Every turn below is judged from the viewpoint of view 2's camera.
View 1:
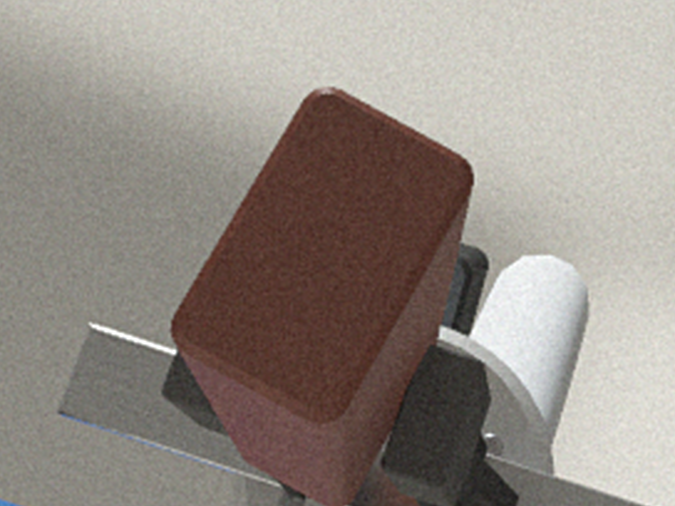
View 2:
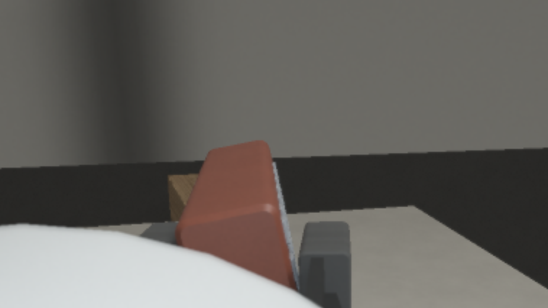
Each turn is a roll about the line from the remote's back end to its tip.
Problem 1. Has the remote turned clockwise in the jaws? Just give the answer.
No
